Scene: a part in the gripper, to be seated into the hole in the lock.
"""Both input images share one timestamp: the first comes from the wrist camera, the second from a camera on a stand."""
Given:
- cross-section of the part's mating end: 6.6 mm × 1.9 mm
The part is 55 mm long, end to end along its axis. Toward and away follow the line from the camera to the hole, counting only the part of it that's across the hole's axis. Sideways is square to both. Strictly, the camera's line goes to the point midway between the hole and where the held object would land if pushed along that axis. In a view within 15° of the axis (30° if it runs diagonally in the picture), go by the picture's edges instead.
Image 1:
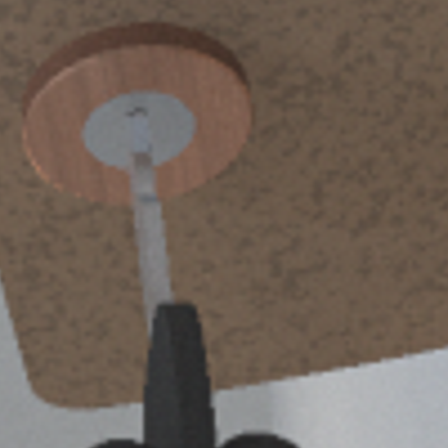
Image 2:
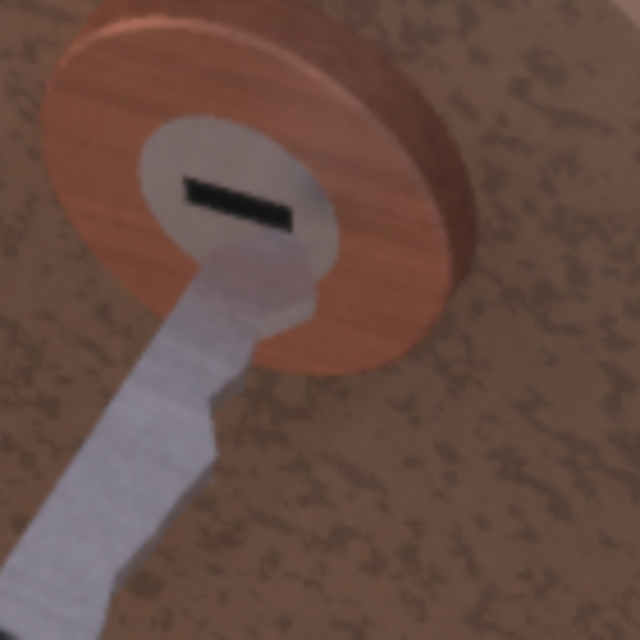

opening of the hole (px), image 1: [139, 130]
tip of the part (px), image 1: [135, 119]
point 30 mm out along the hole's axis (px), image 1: [167, 342]
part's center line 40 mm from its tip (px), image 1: [174, 419]
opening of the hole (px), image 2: [238, 204]
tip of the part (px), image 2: [288, 246]
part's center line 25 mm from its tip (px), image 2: [78, 573]
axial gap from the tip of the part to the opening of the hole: 2.1 mm
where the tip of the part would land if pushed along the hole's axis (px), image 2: [305, 221]
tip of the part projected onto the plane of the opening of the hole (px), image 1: [133, 105]
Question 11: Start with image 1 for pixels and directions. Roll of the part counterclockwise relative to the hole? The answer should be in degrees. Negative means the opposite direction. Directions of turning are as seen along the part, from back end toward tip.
-10.7
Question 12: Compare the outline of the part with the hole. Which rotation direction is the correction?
Counterclockwise
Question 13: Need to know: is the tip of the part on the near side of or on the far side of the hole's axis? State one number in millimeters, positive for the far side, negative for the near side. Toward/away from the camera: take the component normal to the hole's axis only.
-4.2
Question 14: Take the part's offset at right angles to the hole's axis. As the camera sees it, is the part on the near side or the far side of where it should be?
the near side
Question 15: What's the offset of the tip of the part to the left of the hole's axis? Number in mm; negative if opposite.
0.3
